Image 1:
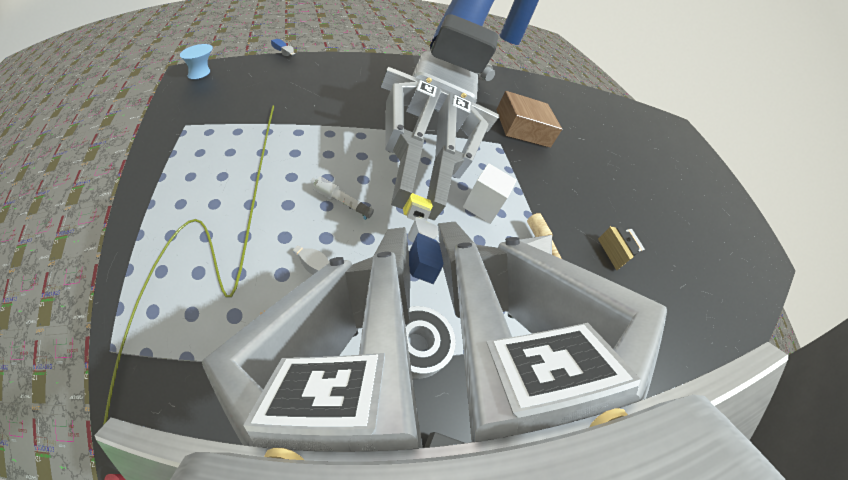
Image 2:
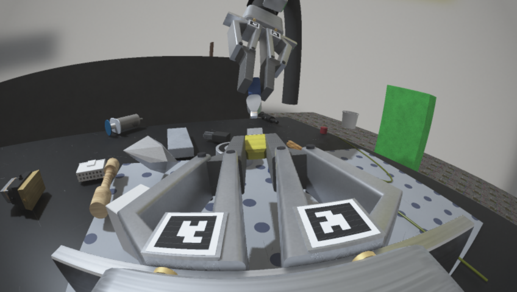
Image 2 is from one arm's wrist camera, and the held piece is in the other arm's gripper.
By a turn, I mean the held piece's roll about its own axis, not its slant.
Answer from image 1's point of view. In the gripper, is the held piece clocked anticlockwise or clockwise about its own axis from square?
Clockwise
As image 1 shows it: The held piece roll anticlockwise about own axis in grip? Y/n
No
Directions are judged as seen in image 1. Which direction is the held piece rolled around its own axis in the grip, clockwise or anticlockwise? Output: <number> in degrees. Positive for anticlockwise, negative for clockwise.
-30.7
